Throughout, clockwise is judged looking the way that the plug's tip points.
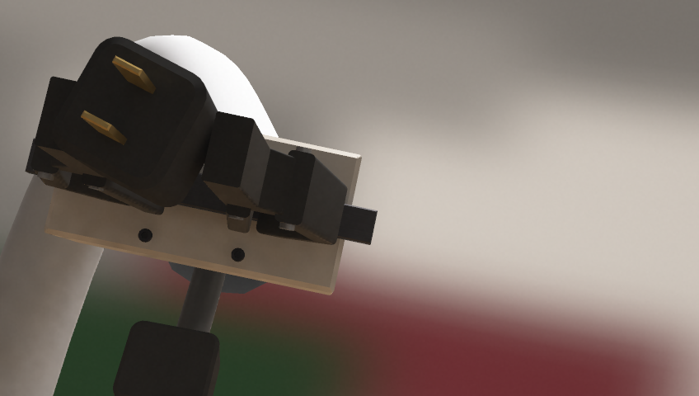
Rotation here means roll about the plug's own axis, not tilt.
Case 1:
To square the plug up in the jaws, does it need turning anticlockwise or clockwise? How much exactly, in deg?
Clockwise, 16 degrees

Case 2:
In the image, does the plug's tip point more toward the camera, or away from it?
Toward

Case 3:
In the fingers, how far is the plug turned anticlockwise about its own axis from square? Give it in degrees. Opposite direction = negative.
16
